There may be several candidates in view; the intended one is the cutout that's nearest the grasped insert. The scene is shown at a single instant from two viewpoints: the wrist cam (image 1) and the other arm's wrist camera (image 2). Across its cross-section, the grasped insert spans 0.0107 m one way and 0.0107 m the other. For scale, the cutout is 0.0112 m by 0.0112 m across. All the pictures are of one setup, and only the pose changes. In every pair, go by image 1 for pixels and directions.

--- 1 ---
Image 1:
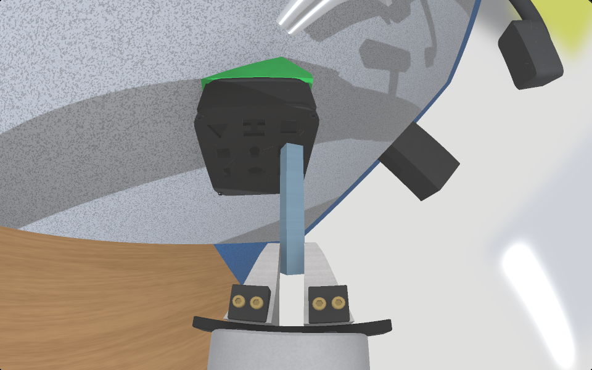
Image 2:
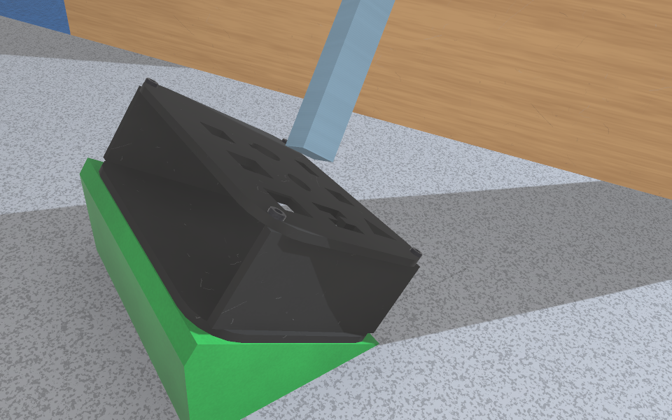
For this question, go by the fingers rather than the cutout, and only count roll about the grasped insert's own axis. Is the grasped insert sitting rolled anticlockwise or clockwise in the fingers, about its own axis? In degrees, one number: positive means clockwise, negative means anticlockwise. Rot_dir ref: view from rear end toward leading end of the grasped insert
27
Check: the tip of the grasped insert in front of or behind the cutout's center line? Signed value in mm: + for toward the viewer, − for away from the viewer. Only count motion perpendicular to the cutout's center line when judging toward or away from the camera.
-3.4
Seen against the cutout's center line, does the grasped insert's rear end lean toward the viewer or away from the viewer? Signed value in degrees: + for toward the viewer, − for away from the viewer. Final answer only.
-17
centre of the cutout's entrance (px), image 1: [289, 127]
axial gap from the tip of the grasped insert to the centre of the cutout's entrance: 14.9 mm

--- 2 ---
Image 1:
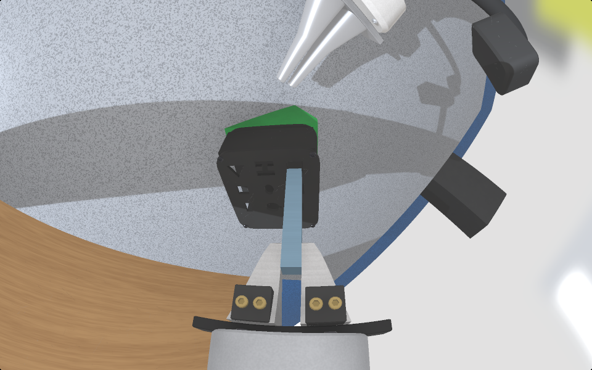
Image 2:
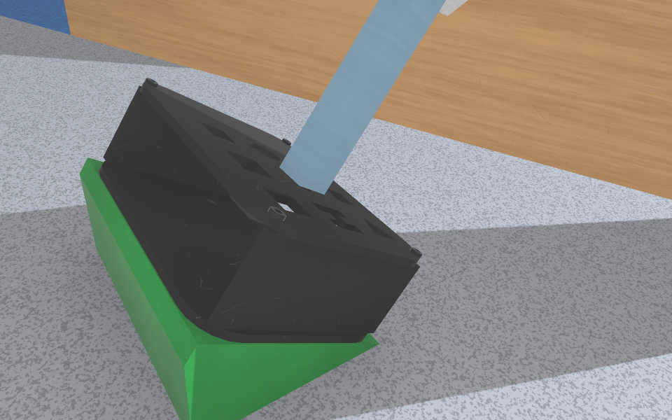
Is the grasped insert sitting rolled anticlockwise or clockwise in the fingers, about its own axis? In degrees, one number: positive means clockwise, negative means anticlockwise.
0
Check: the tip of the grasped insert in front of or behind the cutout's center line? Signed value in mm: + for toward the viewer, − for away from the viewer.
0.0
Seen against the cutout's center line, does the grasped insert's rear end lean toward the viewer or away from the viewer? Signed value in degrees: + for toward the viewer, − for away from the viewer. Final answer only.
0
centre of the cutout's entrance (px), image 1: [294, 167]
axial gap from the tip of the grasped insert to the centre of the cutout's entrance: 7.6 mm

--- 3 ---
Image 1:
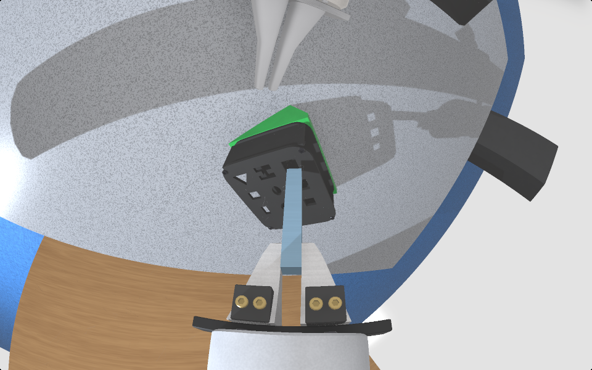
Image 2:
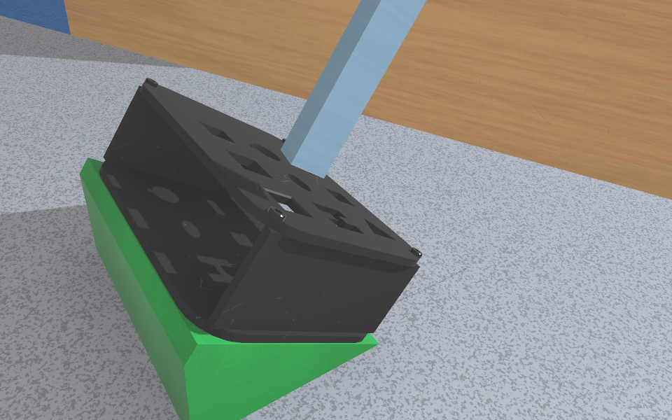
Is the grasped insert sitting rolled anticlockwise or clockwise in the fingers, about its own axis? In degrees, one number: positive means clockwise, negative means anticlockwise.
0
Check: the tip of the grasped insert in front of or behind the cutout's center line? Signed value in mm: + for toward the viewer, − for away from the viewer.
3.5
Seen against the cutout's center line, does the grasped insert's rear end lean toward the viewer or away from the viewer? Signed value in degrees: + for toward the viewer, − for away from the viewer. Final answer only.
2
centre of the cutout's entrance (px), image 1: [290, 165]
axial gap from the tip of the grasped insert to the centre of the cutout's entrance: 12.6 mm

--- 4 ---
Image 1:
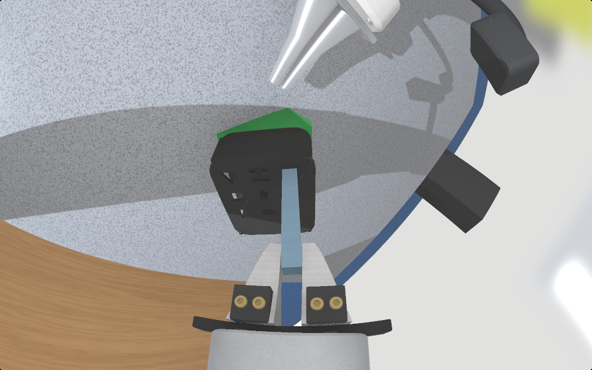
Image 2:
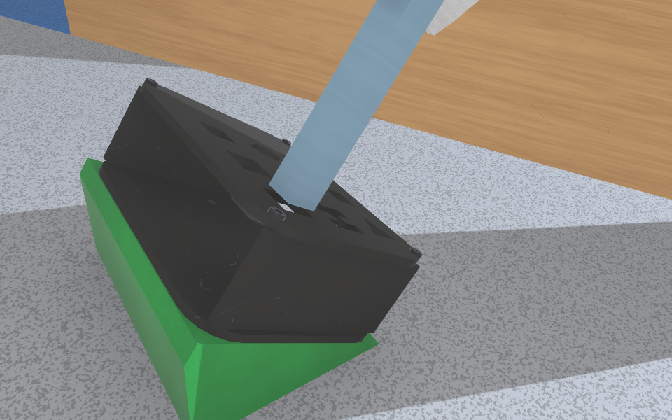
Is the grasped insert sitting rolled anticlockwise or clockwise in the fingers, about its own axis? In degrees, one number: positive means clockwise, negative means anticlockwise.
0
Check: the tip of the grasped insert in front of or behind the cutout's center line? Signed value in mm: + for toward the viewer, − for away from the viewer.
0.0
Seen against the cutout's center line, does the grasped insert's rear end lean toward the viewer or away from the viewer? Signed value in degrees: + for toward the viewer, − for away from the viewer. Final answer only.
0
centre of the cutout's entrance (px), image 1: [289, 172]
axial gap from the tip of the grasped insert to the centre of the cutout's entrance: 1.8 mm

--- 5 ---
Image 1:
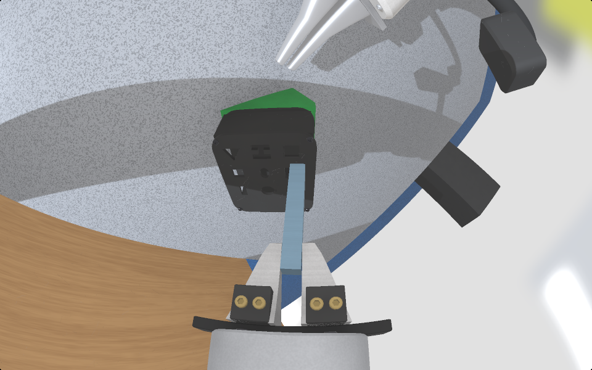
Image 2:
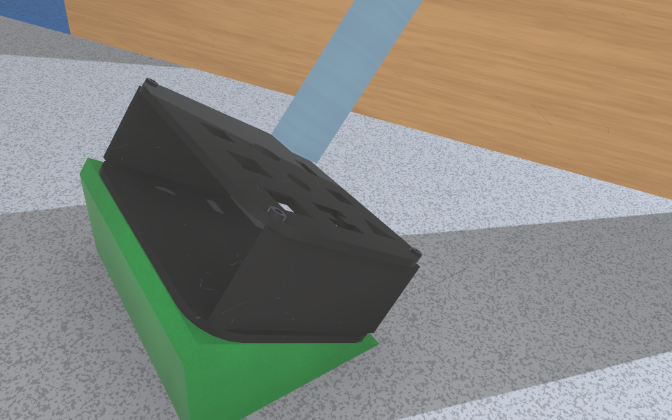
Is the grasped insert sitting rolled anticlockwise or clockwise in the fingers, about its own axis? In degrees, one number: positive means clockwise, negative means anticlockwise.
1
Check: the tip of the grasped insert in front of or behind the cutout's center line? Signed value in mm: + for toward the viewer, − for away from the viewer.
-4.0
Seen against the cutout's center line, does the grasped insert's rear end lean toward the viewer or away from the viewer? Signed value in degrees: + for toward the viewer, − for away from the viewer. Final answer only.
0
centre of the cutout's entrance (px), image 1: [291, 151]
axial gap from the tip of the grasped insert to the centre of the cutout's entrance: 14.3 mm
